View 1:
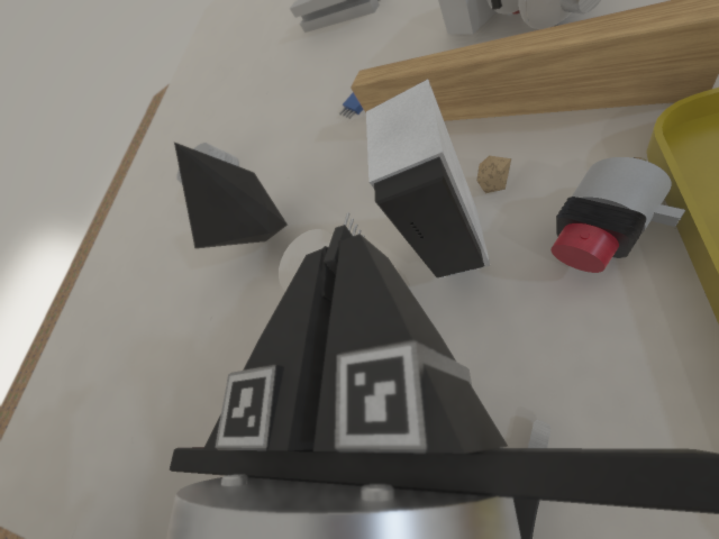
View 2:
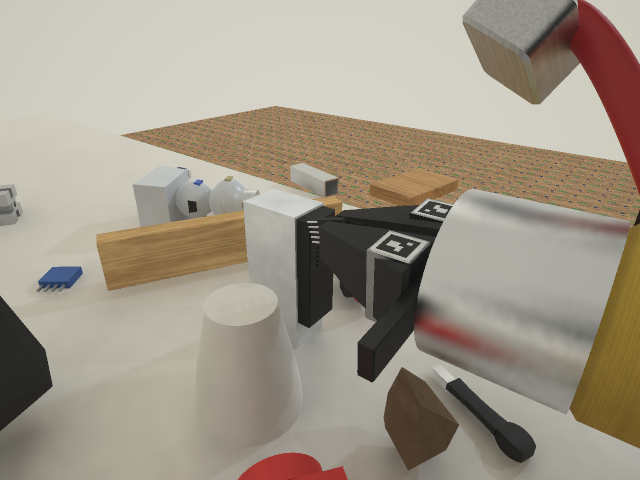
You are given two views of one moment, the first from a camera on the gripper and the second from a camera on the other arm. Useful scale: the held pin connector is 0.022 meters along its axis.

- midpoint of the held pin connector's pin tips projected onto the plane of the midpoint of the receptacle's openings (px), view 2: (301, 228)
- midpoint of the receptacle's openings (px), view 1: (417, 230)
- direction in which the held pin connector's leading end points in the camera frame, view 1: [0.18, -0.75, 0.64]
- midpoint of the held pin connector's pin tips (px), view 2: (310, 232)
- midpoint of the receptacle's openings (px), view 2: (317, 256)
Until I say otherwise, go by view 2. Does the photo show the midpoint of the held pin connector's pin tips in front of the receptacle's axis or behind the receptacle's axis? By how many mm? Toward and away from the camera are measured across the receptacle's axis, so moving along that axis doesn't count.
23 mm in front
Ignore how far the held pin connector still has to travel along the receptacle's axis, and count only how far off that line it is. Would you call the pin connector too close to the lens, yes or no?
Yes
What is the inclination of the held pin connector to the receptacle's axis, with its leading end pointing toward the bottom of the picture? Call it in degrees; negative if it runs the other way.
11
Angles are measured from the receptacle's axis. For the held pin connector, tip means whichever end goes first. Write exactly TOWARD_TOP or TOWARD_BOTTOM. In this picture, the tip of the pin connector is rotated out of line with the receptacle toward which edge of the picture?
TOWARD_BOTTOM
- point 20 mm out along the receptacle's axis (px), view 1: (423, 279)
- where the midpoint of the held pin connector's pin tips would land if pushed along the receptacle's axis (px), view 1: (356, 211)
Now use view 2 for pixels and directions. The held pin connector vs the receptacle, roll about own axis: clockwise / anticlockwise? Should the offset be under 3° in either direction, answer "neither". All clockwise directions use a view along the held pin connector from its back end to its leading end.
neither
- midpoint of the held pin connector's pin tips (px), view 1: (356, 225)
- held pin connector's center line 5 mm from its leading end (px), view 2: (318, 232)
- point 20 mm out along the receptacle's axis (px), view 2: (349, 268)
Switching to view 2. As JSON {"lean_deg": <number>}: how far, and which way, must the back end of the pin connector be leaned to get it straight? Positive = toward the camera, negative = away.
{"lean_deg": -12}
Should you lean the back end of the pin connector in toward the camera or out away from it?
away
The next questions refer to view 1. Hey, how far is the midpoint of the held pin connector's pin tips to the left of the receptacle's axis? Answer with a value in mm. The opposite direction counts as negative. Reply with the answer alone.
21
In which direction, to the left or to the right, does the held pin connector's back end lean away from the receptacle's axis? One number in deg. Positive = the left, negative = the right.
10
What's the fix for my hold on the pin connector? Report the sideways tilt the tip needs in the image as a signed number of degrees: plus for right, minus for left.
-10°
